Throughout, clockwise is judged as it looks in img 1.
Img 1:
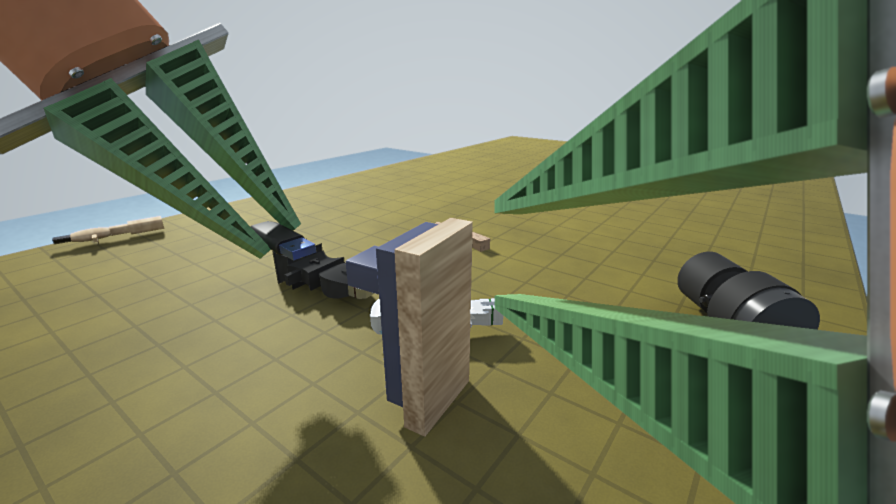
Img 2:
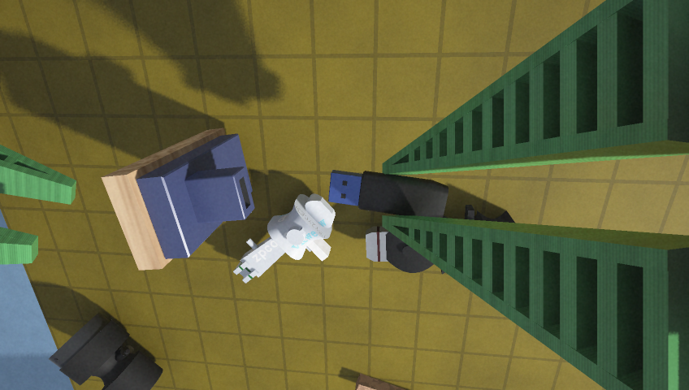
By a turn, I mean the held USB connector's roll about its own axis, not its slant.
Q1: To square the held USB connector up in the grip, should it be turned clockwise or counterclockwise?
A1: Counterclockwise

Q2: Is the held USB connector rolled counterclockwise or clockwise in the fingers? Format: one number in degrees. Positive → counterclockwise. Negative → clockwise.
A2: -21
